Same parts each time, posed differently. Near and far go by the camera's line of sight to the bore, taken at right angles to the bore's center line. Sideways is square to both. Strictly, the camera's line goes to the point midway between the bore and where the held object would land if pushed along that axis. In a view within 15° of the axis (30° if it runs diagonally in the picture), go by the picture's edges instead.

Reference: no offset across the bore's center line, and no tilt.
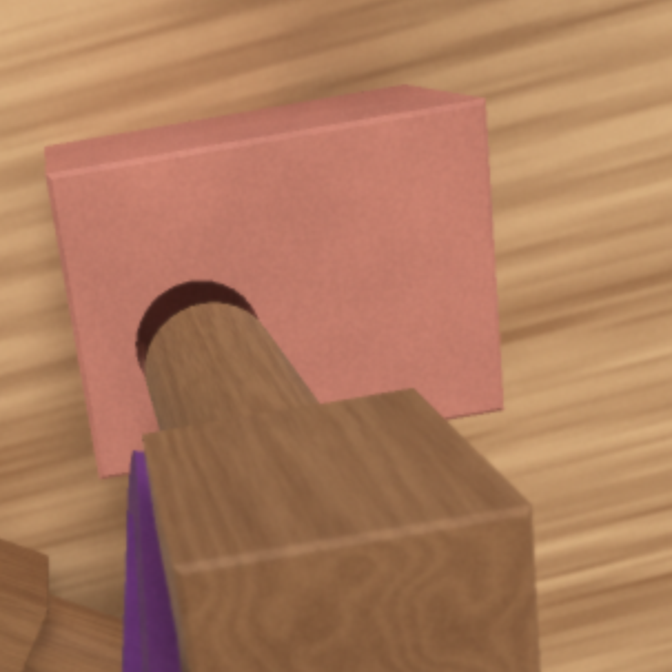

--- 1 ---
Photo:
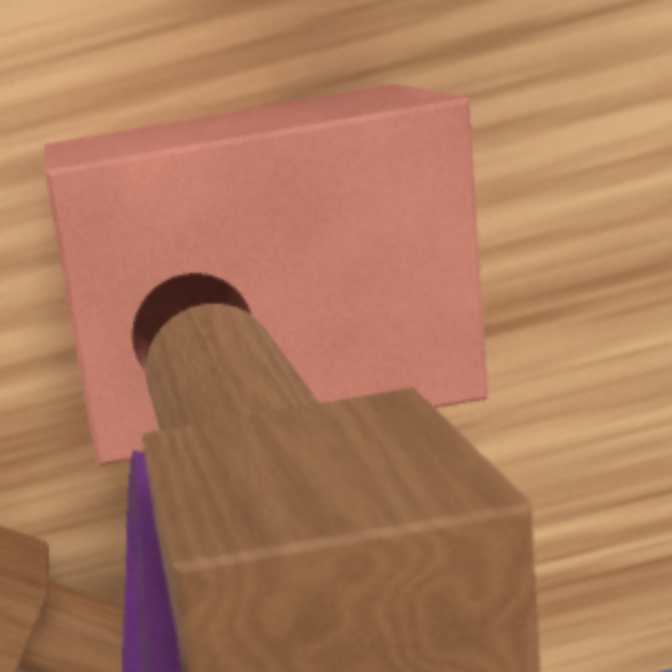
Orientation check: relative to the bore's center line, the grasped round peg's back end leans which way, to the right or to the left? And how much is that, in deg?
Left, 0.1°
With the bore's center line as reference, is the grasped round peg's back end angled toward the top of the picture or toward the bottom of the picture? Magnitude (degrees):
Up, 0.2°
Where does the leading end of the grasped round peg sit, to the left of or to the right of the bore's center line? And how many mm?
Right, 0.1 mm
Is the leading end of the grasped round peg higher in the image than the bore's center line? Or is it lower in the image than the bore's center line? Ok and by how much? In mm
Higher, 0.1 mm
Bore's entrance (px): (193, 334)
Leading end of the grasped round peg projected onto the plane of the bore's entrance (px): (194, 333)

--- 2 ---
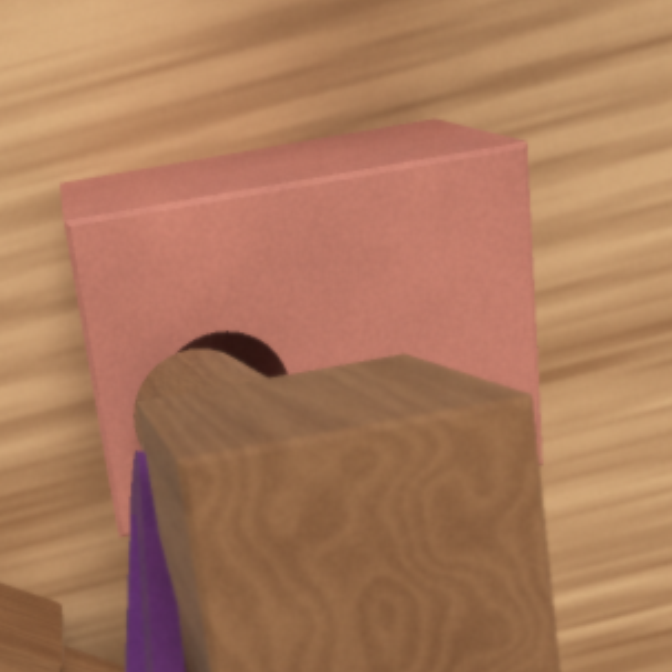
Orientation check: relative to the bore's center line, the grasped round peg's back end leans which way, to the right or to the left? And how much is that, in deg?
Right, 4.5°
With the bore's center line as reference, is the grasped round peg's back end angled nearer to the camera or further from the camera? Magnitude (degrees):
Nearer, 7.2°
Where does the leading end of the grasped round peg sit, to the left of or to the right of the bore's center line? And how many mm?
Left, 4.4 mm
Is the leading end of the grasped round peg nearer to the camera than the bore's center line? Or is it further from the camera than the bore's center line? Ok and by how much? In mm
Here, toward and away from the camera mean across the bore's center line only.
Further, 0.1 mm
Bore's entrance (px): (224, 396)
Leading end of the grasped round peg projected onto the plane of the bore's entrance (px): (196, 409)

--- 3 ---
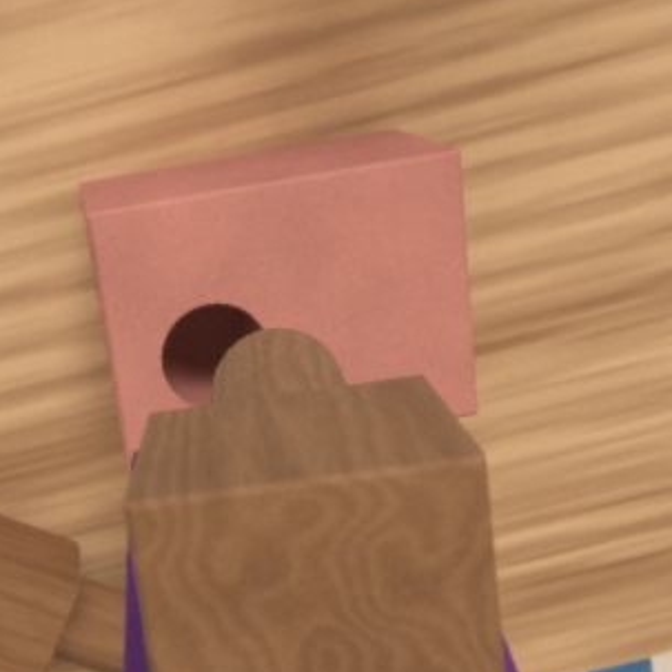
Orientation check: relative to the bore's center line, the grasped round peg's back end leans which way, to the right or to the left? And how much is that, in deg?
Left, 4.5°
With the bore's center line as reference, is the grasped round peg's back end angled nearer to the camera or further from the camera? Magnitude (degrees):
Nearer, 7.8°
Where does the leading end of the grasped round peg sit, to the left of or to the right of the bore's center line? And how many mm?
Right, 5.6 mm
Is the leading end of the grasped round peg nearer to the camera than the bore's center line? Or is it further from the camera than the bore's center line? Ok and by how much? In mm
Nearer, 3.6 mm
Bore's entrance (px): (215, 357)
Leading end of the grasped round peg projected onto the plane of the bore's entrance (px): (234, 323)

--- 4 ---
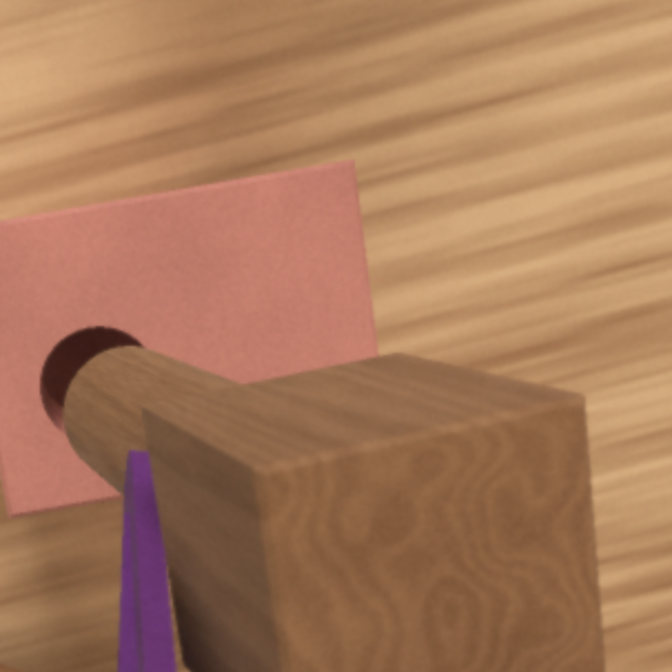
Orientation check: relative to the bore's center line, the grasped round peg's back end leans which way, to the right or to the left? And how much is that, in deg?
Right, 9.8°
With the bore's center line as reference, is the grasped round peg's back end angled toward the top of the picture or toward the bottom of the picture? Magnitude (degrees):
Down, 0.1°
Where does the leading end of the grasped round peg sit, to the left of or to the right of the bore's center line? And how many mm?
Right, 2.4 mm
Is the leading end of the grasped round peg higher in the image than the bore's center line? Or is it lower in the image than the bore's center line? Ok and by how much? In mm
Lower, 0.2 mm
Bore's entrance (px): (99, 386)
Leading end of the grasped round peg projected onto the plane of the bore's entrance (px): (114, 387)

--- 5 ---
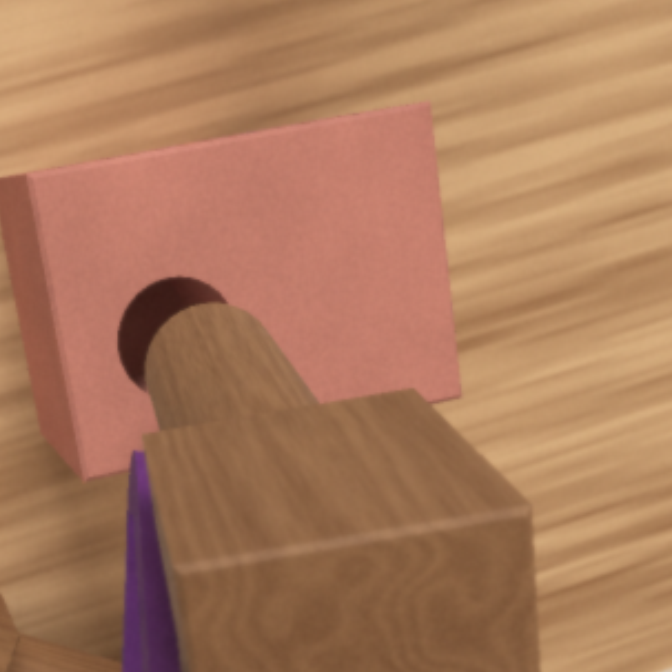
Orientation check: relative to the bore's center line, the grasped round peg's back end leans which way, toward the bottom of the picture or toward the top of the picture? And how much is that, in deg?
Down, 10.1°
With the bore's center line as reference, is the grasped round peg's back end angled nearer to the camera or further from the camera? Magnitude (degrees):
Nearer, 5.3°
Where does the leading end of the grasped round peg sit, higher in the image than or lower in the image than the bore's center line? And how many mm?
Lower, 1.6 mm
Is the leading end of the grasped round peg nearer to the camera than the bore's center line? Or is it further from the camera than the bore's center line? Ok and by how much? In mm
Further, 0.6 mm
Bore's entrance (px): (178, 339)
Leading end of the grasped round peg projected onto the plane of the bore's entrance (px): (177, 351)

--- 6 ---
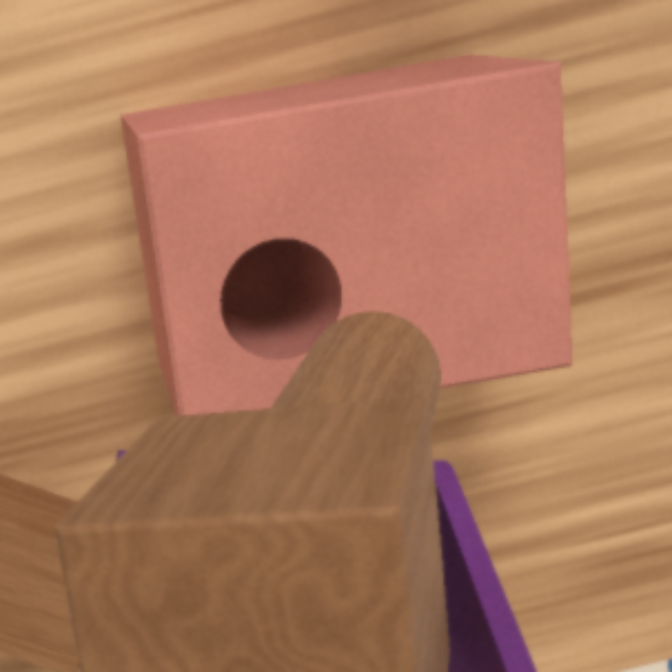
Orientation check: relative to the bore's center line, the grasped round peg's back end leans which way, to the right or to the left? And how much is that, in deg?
Left, 19.2°
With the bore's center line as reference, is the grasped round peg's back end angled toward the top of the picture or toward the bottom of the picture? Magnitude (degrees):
Up, 0.7°
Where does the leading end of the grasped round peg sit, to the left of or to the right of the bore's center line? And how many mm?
Right, 8.9 mm
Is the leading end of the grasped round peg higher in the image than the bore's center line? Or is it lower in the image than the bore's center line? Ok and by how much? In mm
Lower, 5.6 mm
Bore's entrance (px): (281, 300)
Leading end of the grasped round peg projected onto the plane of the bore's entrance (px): (336, 335)
